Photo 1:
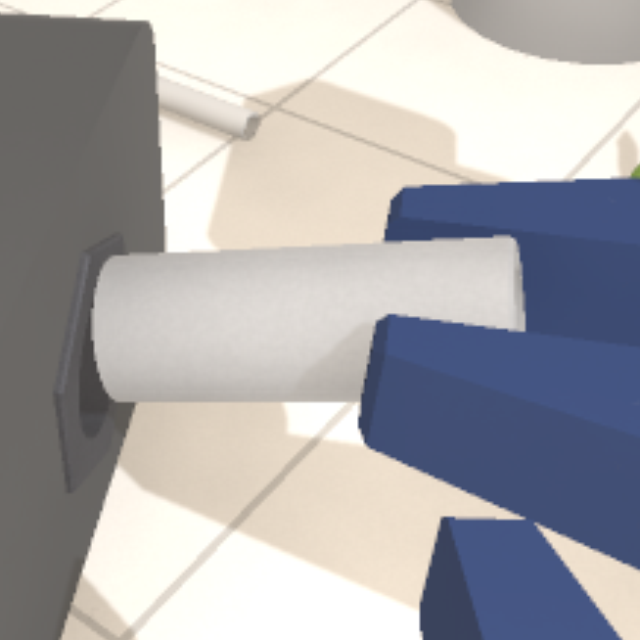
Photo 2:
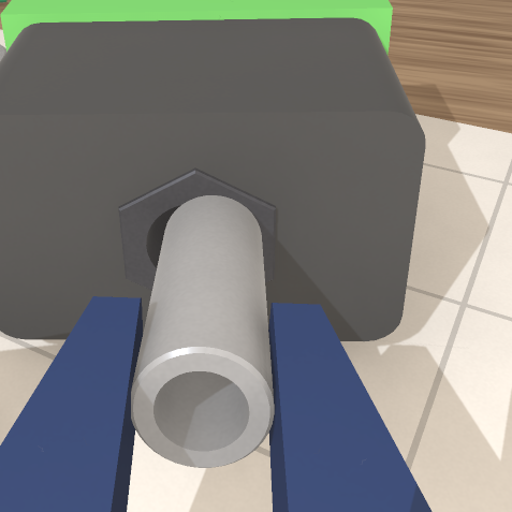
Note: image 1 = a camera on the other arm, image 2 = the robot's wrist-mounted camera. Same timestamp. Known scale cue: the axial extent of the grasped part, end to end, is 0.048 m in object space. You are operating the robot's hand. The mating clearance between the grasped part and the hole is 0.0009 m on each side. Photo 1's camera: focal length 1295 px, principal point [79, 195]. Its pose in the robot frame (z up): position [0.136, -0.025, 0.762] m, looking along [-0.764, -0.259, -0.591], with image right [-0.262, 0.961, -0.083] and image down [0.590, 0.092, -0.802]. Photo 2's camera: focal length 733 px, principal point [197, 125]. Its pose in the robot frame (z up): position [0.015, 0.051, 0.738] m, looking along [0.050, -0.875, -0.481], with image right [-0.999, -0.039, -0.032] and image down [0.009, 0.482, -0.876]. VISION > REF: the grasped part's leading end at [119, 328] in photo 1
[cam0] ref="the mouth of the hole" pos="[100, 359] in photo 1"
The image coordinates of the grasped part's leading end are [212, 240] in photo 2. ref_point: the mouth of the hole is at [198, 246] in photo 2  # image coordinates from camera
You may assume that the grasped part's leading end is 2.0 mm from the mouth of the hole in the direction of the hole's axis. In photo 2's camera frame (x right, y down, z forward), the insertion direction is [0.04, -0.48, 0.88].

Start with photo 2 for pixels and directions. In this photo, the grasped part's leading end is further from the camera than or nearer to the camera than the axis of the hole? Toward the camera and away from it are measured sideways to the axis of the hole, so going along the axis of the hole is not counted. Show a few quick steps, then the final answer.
Photo 2: tip at [212, 240], hole at [198, 246]
Photo 1: tip at [119, 328], hole at [100, 359]
Let g be the gap along the axis, d the offset away from photo 2's camera, and s the offset to the right in photo 2
s ≈ 2.8 mm
In photo 2 it looks -1.2 mm out along the axis: 0.62 g + 0.79 d - 0.01 s = -1.2
In photo 1 it looks 1.9 mm out along the axis: 0.97 g + 0.15 d + 0.17 s = 1.9
Solving: g = 1.9 mm, d = -3.0 mm
Answer: Nearer
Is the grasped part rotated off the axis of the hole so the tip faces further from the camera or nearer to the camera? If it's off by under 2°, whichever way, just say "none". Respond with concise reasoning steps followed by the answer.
If it were straight, the grasped part would be seen about 38° from end-on
It's seen about 27° from end-on
Its rear end leans 38 - 27 = 11° nearer to the camera, so its tip points further from the camera
Answer: Further
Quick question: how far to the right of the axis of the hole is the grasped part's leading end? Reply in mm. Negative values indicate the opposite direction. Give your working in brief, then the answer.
Tip at [212, 240], hole at [198, 246]
Gap along the axis ≈ 2.0 mm
Pushed straight in, it lands at [213, 234]
Its miss has a component of 14.4 px to the right
Scale that way ≈ 5.16 px/mm
Offset = 14.4 / 5.16 = 2.8 mm
Answer: 2.8
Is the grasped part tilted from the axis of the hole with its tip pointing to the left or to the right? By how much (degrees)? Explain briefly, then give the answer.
Tip at [212, 240]
30 mm back along its center line: [206, 329]
If it were straight, that would be at [208, 360]
The difference has a component of 3.6 px to the left
At about 6.53 px/mm, that's 3.6 / 6.53 = 0.6 mm
Its rear end leans asin(0.6 / 30) = 1° that way, so its tip points to the right
Answer: Right, 1°
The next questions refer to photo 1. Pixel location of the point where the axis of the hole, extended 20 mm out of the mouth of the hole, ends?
[257, 379]
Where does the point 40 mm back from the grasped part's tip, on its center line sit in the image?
[443, 320]
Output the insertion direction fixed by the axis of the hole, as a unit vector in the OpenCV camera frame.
[-0.96, -0.09, 0.26]
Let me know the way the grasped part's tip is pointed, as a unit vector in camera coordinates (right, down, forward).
[-0.93, 0.06, 0.37]
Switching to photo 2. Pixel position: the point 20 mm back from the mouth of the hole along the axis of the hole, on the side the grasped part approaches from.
[193, 319]
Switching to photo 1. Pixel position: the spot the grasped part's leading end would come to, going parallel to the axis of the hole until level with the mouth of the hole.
[104, 326]
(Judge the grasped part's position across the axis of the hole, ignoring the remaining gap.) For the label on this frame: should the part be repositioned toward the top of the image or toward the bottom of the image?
Bottom
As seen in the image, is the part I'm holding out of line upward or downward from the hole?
upward
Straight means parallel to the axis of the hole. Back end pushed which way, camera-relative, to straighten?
Away from the camera.
